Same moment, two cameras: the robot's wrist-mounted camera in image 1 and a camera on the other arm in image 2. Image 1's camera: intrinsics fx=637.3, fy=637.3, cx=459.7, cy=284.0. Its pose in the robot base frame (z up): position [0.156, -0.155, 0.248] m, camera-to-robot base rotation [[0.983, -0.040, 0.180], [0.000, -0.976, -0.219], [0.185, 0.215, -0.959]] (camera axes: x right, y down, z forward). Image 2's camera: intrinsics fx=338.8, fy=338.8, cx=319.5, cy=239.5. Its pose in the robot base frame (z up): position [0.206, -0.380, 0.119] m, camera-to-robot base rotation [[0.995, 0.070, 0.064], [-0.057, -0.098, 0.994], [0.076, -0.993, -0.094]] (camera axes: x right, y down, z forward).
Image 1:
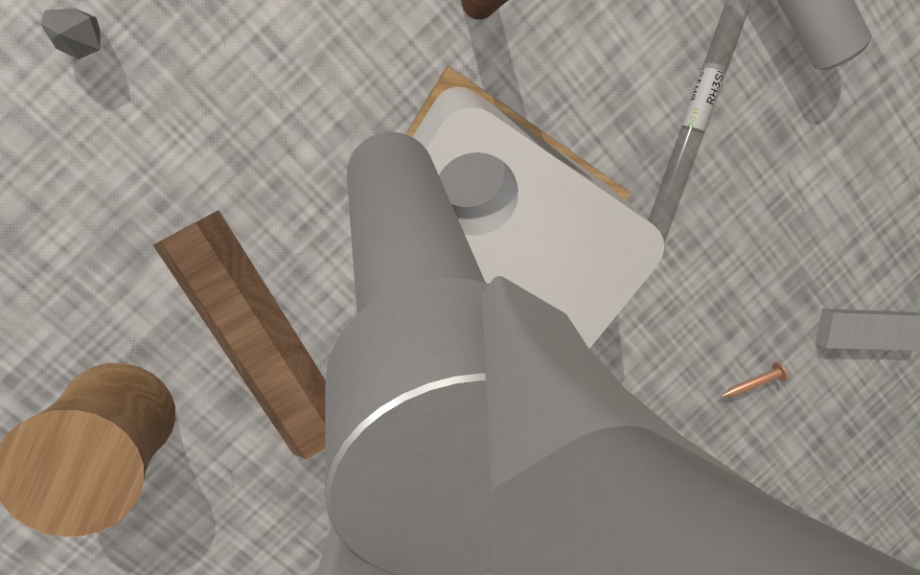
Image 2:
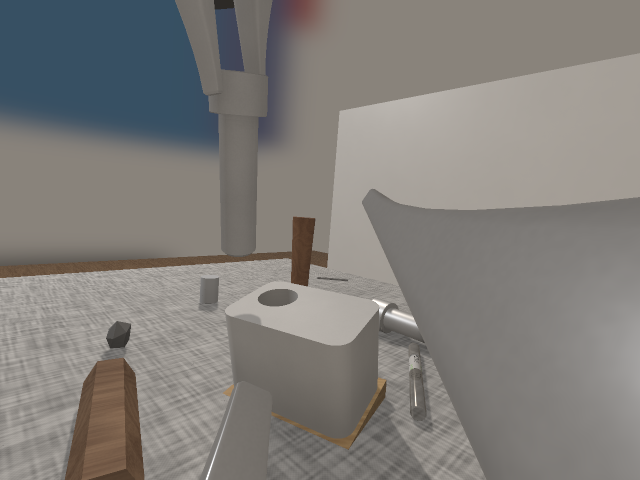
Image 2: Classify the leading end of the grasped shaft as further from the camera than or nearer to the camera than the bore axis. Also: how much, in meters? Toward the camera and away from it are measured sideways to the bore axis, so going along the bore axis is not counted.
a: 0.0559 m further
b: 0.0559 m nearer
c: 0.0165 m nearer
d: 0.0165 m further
d
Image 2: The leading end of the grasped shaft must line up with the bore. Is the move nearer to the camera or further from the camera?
Nearer
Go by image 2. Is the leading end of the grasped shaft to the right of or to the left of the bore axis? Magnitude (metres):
Left, 0.0220 m
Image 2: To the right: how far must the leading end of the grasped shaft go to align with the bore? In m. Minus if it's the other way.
0.0220
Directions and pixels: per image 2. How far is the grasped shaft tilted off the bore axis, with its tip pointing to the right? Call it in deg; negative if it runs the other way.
-5
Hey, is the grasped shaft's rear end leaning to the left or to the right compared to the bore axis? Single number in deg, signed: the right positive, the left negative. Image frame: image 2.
5
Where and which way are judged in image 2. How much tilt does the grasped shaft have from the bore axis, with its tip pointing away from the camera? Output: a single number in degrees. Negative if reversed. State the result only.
7
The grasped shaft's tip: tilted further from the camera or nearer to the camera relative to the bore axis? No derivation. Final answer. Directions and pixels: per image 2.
Further
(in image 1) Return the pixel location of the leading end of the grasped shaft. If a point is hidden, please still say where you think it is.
(390, 172)
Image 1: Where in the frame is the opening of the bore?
(476, 195)
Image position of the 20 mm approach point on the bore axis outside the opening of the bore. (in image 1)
(482, 214)
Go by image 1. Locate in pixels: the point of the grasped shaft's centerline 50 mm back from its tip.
(413, 265)
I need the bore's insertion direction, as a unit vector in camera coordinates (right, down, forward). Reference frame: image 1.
[-0.07, -0.39, 0.92]
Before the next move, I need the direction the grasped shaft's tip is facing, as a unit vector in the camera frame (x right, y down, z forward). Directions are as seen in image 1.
[-0.18, -0.49, 0.86]
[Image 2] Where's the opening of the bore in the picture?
(278, 297)
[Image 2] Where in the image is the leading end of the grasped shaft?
(238, 251)
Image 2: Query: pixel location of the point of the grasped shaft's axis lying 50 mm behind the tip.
(238, 173)
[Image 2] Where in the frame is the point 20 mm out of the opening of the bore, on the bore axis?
(275, 267)
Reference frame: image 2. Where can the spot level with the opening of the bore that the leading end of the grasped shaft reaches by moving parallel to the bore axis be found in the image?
(242, 290)
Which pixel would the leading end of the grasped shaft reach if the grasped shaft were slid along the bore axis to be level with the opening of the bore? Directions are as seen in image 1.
(393, 150)
